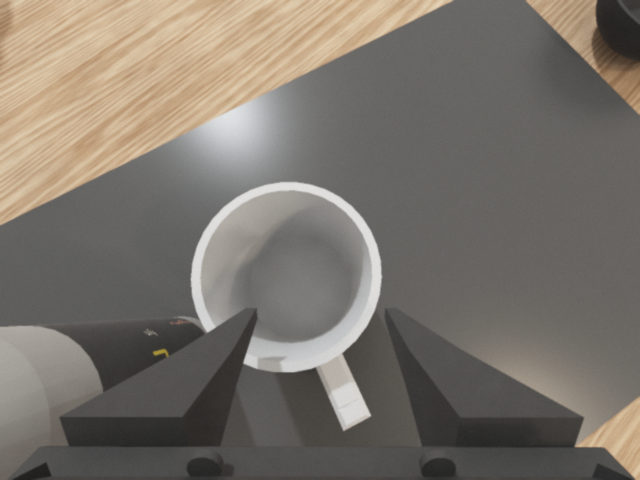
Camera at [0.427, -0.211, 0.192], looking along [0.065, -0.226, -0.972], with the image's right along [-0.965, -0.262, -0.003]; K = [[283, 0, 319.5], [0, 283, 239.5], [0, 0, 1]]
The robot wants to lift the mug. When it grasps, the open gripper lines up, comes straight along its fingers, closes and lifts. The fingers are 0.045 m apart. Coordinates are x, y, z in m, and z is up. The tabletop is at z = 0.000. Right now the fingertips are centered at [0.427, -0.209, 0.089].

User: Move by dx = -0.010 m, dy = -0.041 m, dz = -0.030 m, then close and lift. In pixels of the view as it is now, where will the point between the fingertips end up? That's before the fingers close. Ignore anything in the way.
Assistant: [362, 232]

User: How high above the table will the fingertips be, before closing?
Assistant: 0.059 m

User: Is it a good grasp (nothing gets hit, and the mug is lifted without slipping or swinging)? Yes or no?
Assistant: Yes

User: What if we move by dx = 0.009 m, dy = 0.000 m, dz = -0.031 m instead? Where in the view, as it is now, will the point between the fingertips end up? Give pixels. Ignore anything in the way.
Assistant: [302, 306]

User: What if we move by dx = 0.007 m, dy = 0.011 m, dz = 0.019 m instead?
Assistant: [287, 348]

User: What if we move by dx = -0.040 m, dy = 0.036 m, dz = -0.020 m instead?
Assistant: [397, 433]

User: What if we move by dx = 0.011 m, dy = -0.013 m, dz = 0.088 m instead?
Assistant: [210, 79]
